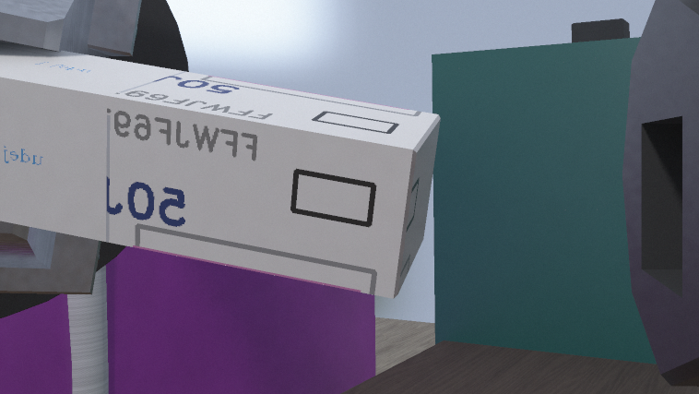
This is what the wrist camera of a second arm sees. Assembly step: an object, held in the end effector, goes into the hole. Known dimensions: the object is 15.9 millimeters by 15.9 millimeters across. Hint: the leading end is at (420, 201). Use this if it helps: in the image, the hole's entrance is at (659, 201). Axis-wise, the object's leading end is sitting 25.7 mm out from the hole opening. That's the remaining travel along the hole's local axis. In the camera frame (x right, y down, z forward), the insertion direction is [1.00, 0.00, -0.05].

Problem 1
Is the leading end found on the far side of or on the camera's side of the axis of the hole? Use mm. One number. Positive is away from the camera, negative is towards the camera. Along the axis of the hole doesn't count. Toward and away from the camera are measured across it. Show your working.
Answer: Leading end at (420, 201), hole at (659, 201)
Gap along the axis ≈ 25.7 mm
Pushed straight in, it lands at (659, 201)
Its miss has a component of 0.2 px away from the camera
Scale that way ≈ 2.32 px/mm
Offset = 0.2 / 2.32 = 0.1 mm
=> +0.1
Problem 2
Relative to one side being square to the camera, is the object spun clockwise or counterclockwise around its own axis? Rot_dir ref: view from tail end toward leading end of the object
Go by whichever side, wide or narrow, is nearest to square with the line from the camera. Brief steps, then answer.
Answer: Across its leading end, its midline runs from (411, 267) to (430, 130)
Square to the camera, that would run from (407, 273) to (433, 129)
So it's rolled about 20° clockwise
=> clockwise
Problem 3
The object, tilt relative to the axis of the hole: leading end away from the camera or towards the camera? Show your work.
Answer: If it were straight, the object would be seen about 95° from end-on
It's seen about 97° from end-on
Its tail end leans 97 - 95 = 2° away from the camera, so its leading end points towards the camera
=> towards
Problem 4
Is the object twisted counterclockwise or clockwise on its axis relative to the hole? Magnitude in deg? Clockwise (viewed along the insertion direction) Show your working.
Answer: Across its leading end, its midline runs from (411, 267) to (430, 130)
Matched to the hole, that would run from (408, 272) to (433, 128)
So it's rolled about 16° clockwise
=> clockwise, 16°
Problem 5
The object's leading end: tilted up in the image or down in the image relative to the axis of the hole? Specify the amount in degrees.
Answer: down, 10°
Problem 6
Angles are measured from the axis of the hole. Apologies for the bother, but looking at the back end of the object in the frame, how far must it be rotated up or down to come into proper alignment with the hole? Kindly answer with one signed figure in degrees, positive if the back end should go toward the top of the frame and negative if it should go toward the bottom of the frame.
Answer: -10°
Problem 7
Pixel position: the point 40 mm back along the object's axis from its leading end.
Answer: (79, 138)
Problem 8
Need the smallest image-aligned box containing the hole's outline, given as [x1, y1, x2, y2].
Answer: [641, 115, 682, 297]
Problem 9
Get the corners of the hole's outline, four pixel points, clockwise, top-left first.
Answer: (641, 123), (682, 115), (682, 297), (641, 269)
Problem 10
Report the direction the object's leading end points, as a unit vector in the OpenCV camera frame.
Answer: [0.98, 0.17, -0.10]
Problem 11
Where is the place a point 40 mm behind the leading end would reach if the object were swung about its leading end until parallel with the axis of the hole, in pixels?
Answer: (62, 199)
